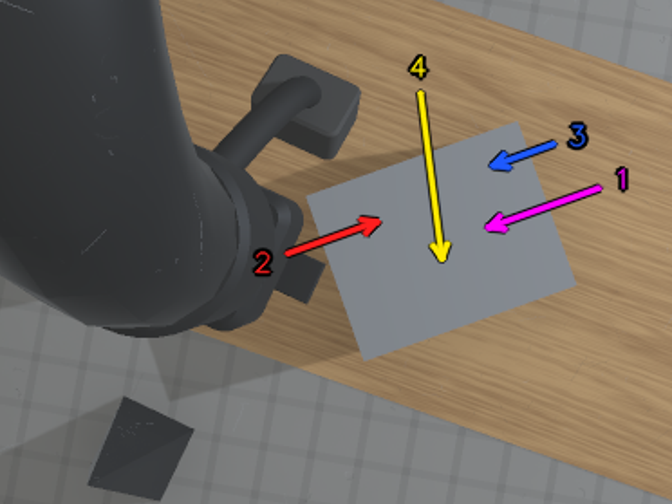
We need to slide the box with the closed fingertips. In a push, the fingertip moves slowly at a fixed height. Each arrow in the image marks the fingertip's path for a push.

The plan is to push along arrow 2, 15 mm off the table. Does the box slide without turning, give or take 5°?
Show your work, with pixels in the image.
The push goes from (287, 253) to (377, 221).
In the image, it goes mostly right.
The center of mass is at (441, 241).
The push's line passes above the center of mass.
Pushing right, above the center of mass, turns it clockwise.
Answer: No.
